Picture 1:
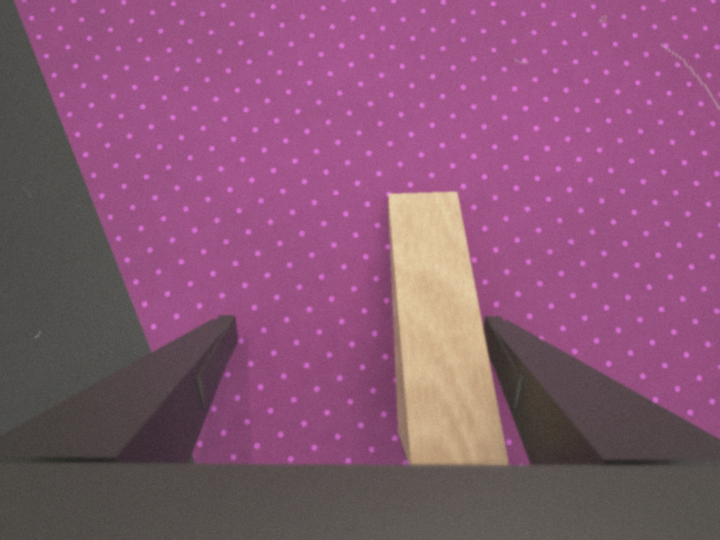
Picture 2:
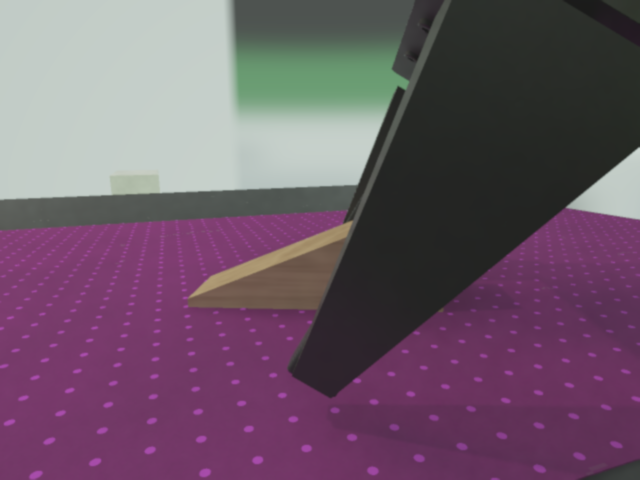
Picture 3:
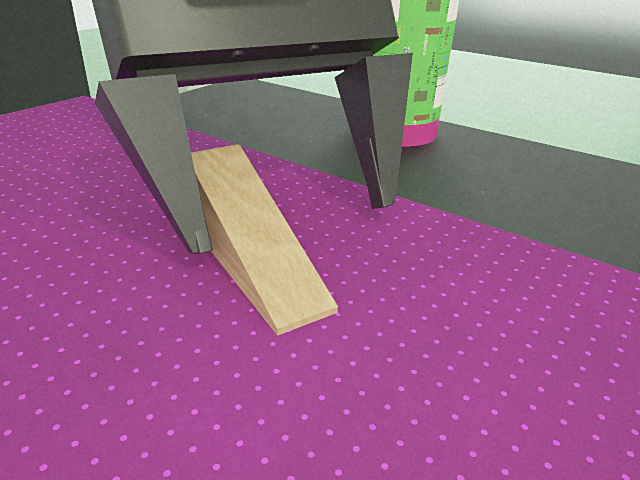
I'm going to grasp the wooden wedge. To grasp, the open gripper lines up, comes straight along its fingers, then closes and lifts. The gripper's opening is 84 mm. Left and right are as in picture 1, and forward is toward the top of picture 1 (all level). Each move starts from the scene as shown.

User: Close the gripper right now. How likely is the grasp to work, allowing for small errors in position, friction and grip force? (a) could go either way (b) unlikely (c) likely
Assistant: c

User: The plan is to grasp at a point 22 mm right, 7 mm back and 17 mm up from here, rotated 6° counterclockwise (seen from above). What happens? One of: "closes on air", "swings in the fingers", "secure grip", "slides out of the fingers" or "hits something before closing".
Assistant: secure grip

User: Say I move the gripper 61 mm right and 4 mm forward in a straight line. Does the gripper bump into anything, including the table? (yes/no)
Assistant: yes

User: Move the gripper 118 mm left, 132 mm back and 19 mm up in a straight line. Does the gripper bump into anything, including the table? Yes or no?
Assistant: Yes

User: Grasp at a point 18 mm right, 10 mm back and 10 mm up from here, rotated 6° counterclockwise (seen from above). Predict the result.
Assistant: It's held firmly, and lifts cleanly.

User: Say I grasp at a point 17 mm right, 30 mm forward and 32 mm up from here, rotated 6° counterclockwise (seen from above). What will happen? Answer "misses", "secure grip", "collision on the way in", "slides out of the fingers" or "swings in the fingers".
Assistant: misses
